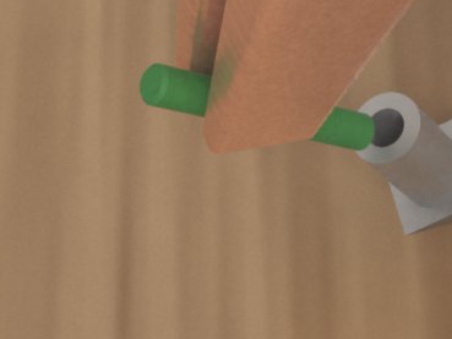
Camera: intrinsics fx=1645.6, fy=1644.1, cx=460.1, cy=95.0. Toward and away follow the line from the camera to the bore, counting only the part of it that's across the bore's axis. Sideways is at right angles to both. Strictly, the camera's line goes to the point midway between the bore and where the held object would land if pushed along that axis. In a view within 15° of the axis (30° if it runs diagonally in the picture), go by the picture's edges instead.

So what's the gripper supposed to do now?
Swing the held round peg's tail end 20° up in the image and 7° towards the camera, pivoting on its leading end. Move the held round peg 2.3 mm up in the image. Then push it straight in.
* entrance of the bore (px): (385, 127)
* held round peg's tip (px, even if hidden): (363, 132)
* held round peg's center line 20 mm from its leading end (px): (245, 105)
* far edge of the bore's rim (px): (372, 116)
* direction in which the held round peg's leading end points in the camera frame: [0.65, 0.18, 0.74]
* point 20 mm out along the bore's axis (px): (316, 64)
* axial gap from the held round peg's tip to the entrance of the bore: 3.4 mm
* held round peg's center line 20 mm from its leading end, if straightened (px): (291, 68)
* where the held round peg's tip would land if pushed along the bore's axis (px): (374, 142)
